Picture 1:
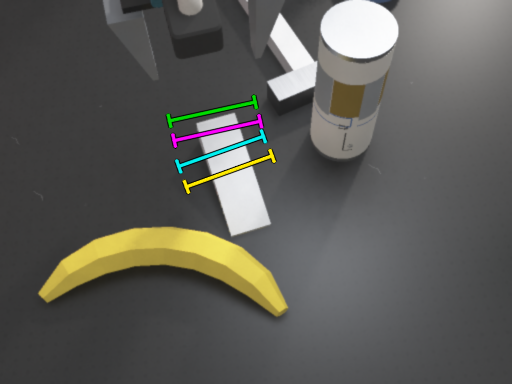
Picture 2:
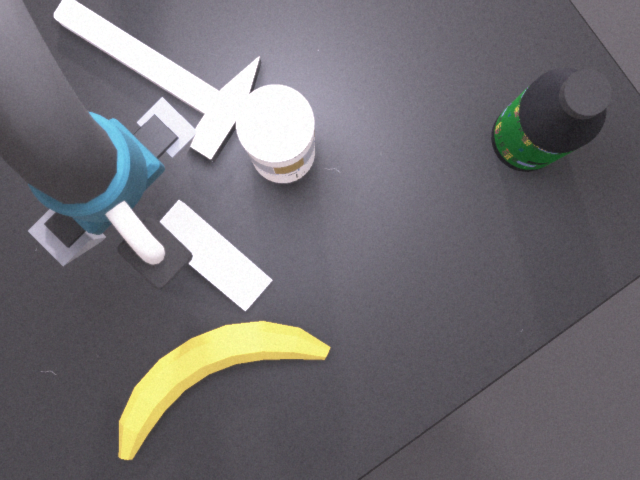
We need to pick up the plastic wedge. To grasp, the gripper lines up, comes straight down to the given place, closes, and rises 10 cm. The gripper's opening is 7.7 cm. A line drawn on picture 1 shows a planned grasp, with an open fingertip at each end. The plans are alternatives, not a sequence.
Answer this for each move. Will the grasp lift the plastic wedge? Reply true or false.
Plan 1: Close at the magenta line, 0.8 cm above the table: true
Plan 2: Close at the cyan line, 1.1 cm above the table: true
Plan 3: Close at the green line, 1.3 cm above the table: false
